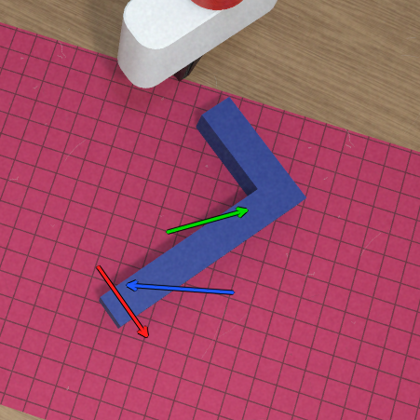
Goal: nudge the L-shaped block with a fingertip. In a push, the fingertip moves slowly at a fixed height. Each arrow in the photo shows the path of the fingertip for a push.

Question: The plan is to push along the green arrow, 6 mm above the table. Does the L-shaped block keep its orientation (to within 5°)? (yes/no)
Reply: yes
